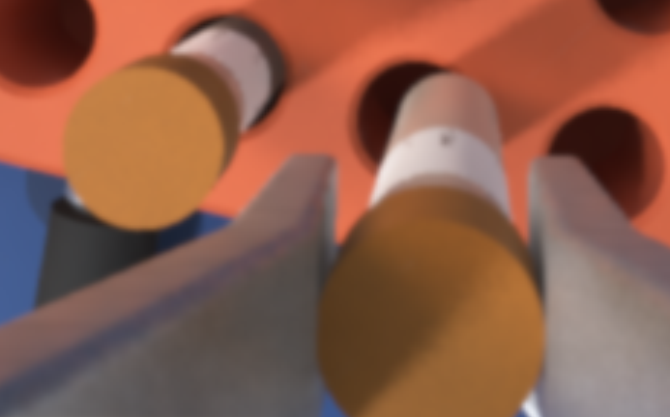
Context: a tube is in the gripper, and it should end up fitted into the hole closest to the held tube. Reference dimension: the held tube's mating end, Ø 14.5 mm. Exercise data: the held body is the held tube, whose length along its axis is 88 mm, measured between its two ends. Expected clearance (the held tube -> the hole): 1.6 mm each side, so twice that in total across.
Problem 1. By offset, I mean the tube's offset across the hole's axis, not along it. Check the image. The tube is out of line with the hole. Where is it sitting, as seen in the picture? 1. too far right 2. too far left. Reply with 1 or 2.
1
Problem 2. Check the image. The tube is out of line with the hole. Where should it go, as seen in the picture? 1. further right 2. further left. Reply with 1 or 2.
2
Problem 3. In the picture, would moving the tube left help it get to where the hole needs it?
Yes
